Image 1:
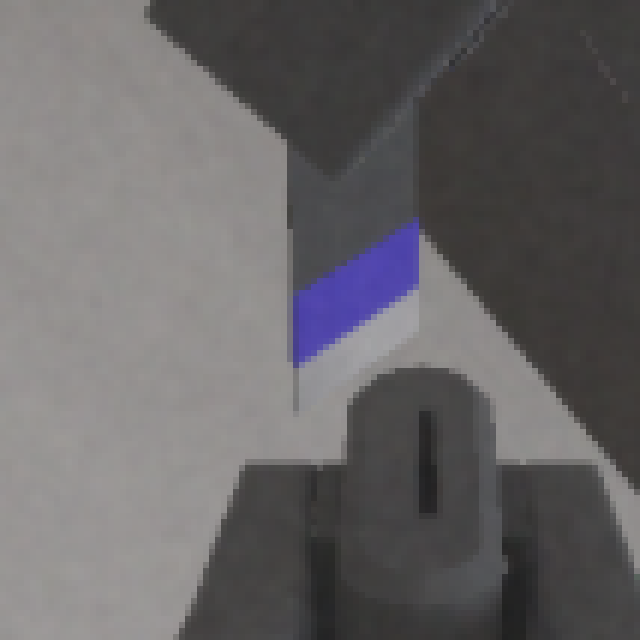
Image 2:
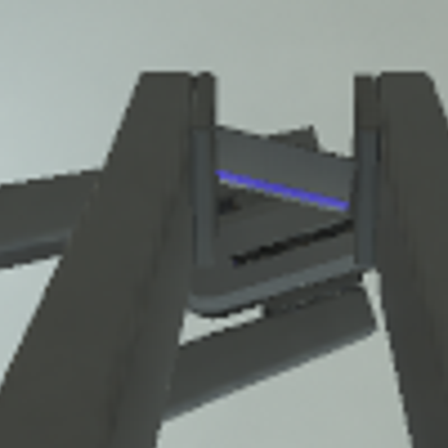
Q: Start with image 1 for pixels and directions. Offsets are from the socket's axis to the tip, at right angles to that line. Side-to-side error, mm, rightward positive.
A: -6 mm

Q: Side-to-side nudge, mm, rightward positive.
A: 6 mm

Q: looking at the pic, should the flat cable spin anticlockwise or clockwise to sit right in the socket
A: anticlockwise

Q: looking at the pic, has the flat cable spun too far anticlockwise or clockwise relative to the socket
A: clockwise

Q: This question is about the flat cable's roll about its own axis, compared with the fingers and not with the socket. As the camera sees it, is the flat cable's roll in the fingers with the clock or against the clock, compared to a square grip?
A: with the clock

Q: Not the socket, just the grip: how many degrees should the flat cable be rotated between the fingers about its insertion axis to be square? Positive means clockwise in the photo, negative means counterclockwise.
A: -14°
